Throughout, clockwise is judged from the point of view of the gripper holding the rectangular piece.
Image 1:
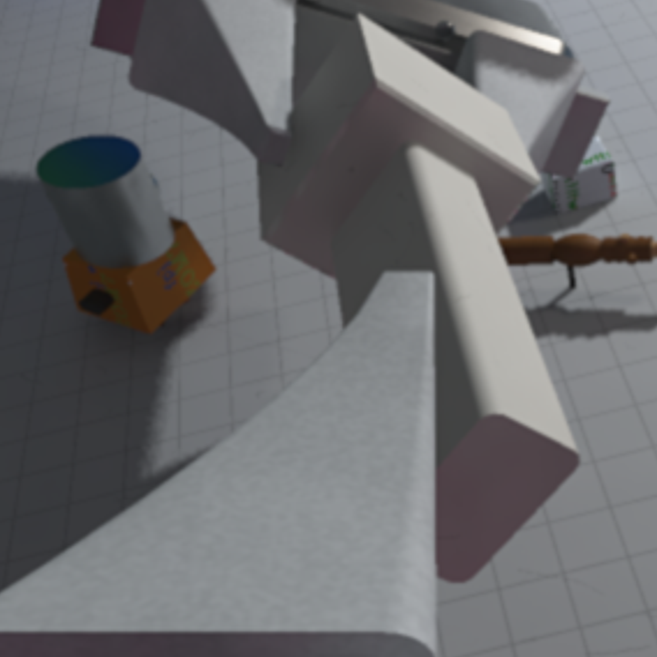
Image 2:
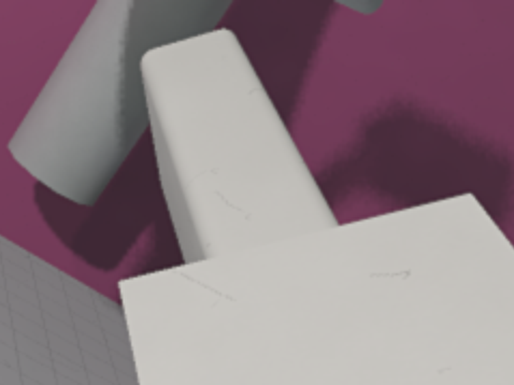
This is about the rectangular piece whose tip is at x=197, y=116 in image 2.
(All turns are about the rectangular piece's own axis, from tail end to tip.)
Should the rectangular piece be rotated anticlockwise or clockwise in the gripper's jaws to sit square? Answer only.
clockwise
